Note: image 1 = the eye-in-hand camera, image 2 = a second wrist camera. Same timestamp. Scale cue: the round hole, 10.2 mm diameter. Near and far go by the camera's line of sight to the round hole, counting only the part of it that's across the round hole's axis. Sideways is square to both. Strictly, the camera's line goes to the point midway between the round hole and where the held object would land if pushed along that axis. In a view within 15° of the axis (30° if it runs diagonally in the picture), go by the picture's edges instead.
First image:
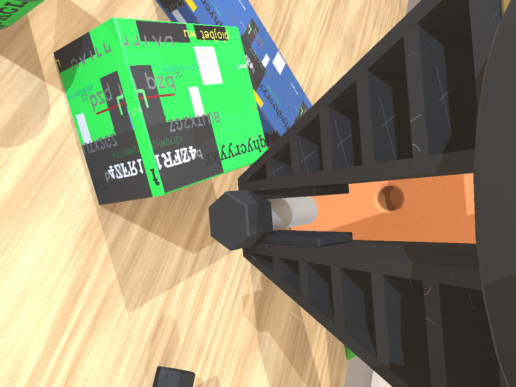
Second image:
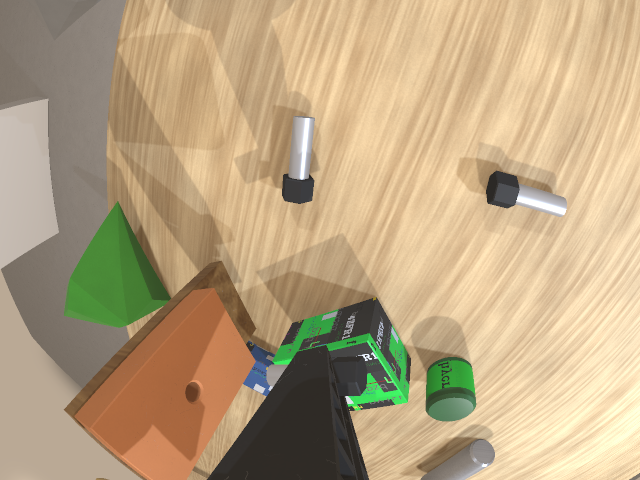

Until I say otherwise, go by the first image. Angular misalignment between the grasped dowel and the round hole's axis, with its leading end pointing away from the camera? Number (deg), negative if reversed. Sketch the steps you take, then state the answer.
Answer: If it were straight, the grasped dowel would be seen about 31° from end-on
It's seen about 31° from end-on
Its tail end leans 31 - 31 = 0°
Answer: 0

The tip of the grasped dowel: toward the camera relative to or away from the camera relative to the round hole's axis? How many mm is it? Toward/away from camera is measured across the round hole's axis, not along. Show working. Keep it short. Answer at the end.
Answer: The first image: leading end at (305, 209), round hole at (388, 198)
The second image: leading end at (272, 375), round hole at (194, 392)
Let g be the gap along the axis, d the offset away from the first image's camera, and s the offset downward in the first image
s ≈ 0.3 mm
In the first image it looks 27.5 mm out along the axis: 0.35 g + 0.94 d = 27.5
In the second image it looks 32.0 mm out along the axis: 0.68 g + 0.38 d - 0.62 s = 32.0
Solving: g = 39.1 mm, d = 14.7 mm
Answer: away, 14.7 mm

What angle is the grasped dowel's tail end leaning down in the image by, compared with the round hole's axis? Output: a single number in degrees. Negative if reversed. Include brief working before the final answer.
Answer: Leading end at (305, 209)
30 mm back along its center line: (250, 217)
If it were straight, that would be at (250, 216)
The difference has a component of 1.1 px down in the image
At about 3.52 px/mm, that's 1.1 / 3.52 = 0.3 mm
Its tail end leans asin(0.3 / 30) = 1° that way, so its leading end points up in the image
Answer: 1
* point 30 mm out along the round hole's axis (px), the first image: (356, 202)
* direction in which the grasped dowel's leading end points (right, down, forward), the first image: [0.60, -0.04, 0.80]
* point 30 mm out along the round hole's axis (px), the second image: (242, 400)
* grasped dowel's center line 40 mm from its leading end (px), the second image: (362, 375)
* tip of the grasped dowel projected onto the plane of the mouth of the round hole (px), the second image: (208, 370)
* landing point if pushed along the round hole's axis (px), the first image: (354, 203)
